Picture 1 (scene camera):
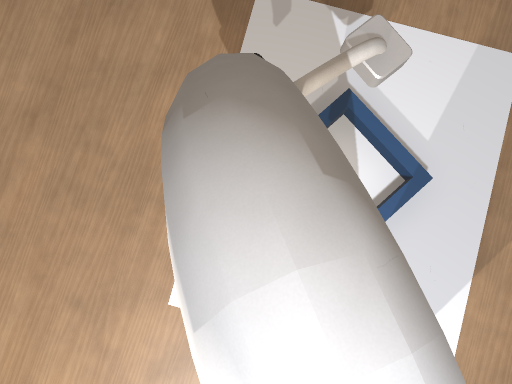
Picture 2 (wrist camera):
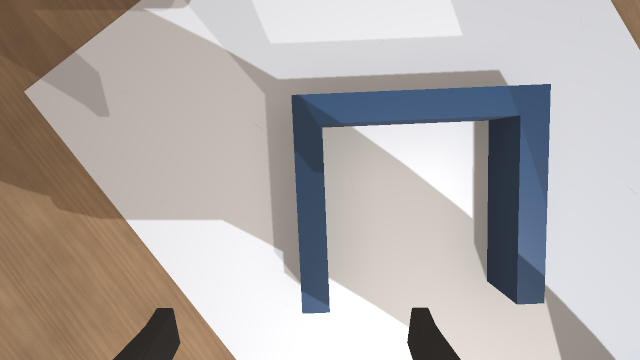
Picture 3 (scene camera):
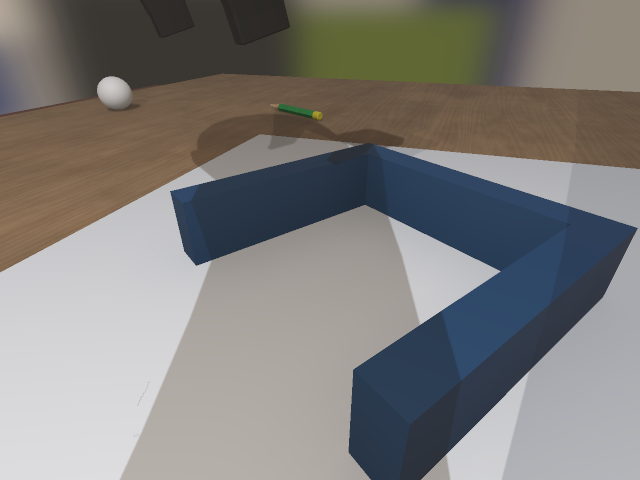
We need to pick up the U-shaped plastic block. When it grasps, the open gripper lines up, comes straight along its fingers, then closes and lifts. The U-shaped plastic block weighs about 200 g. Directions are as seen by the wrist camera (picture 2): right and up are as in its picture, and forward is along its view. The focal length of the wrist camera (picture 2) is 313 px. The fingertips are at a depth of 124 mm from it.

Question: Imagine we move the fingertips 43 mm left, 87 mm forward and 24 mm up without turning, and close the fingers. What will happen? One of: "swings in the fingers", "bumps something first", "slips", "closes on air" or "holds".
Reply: bumps something first

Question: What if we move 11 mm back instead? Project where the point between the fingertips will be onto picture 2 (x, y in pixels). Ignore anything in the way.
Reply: (290, 340)

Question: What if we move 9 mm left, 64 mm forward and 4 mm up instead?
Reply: (287, 269)

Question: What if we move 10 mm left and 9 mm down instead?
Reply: (267, 348)

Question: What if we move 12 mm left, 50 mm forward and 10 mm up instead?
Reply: (279, 266)

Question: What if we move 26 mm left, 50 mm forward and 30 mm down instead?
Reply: (254, 337)

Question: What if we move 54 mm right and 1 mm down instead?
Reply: (428, 327)

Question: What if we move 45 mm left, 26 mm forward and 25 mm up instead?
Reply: (205, 247)
